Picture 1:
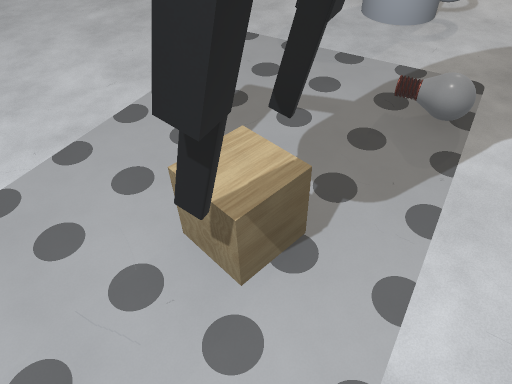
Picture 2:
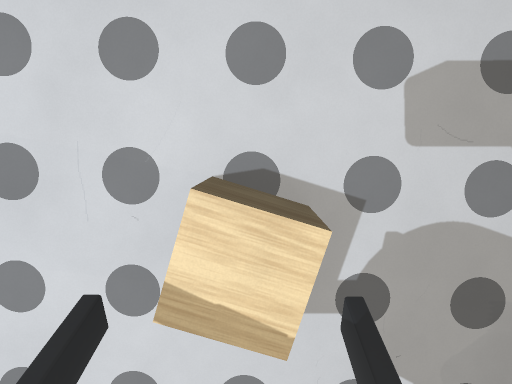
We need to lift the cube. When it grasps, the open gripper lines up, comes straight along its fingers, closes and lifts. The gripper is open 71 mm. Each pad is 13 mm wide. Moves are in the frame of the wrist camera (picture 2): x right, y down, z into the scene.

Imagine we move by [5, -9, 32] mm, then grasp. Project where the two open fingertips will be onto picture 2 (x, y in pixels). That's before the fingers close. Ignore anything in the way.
[155, 259] and [331, 260]

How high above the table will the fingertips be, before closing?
30 mm

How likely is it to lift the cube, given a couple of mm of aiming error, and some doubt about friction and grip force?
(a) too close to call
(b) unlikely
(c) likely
c

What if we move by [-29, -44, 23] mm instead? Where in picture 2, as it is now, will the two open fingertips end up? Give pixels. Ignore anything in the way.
[59, 170] and [248, 171]

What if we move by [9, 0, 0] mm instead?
[133, 311] and [370, 312]

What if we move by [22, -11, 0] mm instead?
[179, 275] and [416, 276]

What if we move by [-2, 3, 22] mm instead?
[129, 296] and [320, 297]

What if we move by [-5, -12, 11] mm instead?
[105, 262] and [316, 264]
